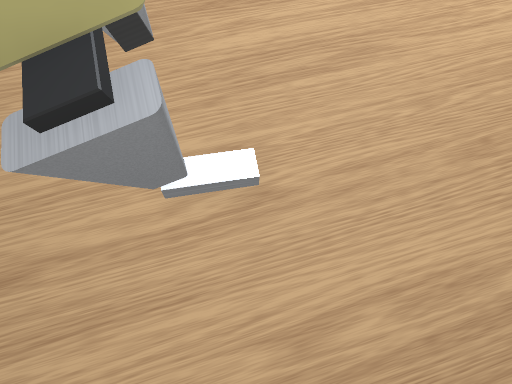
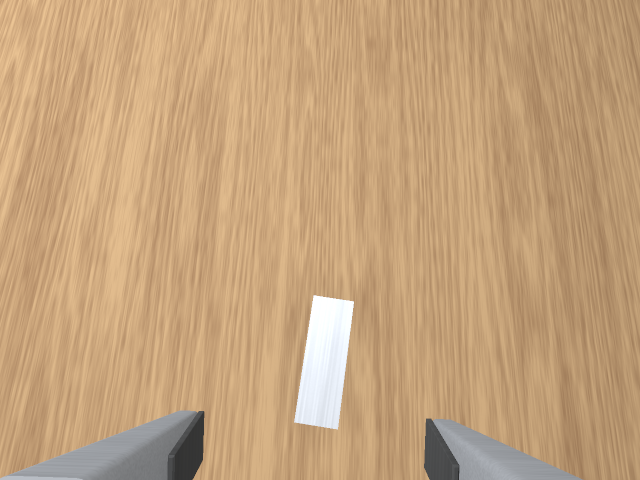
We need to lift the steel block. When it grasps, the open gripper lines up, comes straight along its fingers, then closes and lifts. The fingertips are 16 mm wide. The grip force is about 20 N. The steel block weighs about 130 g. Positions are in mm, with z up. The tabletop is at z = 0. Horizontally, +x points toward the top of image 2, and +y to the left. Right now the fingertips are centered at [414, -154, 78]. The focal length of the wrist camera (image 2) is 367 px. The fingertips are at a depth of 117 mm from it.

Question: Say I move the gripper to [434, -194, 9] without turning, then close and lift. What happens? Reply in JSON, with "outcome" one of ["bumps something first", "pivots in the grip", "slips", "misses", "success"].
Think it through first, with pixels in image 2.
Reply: Open fingertips: [326, 355] and [462, 360]
Their height above the table: 9 mm
Way in: a finger hits the steel block at [325, 373].
Answer: {"outcome": "bumps something first"}

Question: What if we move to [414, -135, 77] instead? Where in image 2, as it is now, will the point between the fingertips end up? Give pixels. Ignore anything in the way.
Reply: [255, 439]

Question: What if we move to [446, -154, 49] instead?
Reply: [315, 334]
